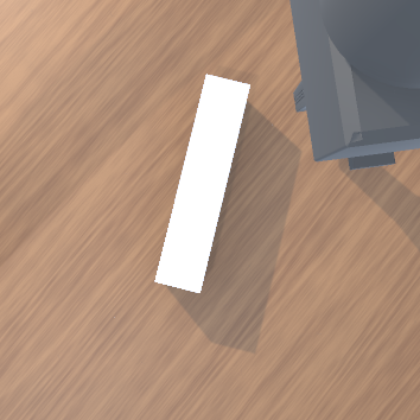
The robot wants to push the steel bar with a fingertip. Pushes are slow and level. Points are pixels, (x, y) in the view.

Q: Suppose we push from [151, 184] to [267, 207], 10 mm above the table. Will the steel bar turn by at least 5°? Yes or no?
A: Yes
